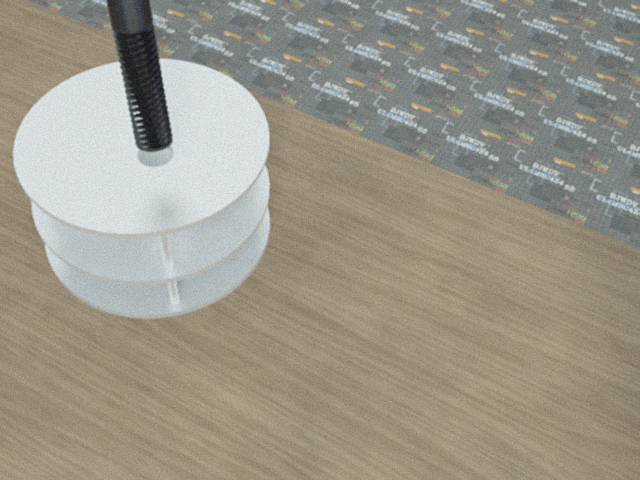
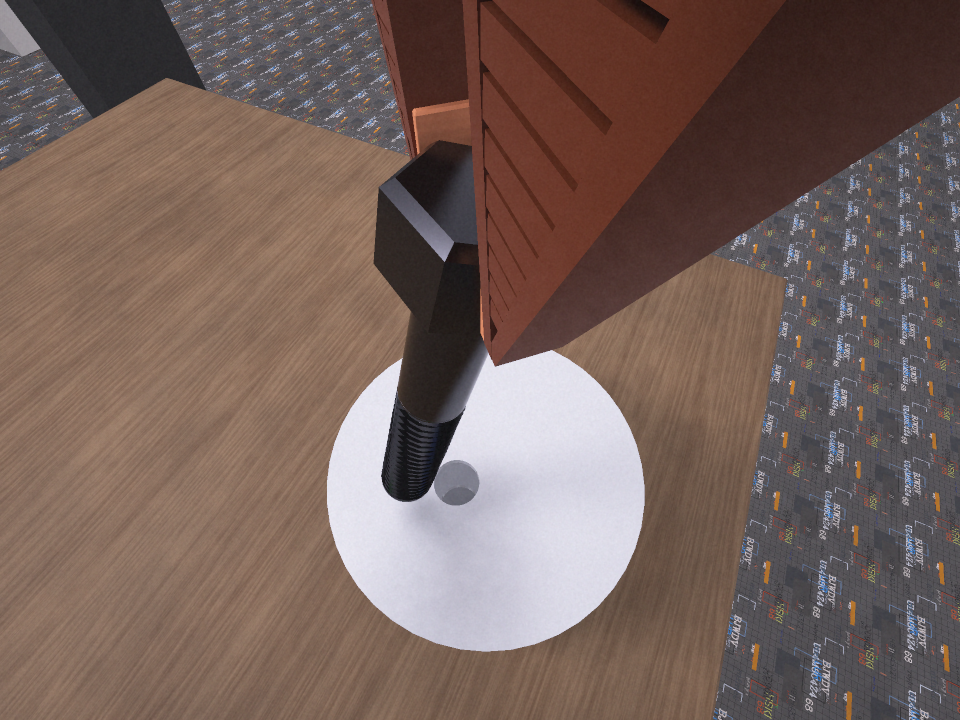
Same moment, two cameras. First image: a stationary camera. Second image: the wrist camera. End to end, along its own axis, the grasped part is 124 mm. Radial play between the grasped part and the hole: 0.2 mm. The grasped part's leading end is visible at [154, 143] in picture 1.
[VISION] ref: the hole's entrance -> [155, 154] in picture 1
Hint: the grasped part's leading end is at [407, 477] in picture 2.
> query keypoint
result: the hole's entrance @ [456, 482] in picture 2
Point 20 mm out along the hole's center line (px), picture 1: [150, 127]
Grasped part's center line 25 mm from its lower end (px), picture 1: [146, 99]
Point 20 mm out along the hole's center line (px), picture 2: [454, 468]
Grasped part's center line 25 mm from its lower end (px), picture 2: [415, 450]
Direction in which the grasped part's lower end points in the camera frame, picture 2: [-0.24, 0.58, 0.78]
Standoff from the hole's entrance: 26 mm
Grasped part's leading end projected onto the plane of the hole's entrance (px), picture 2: [415, 495]
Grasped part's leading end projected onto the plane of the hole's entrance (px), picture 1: [160, 178]
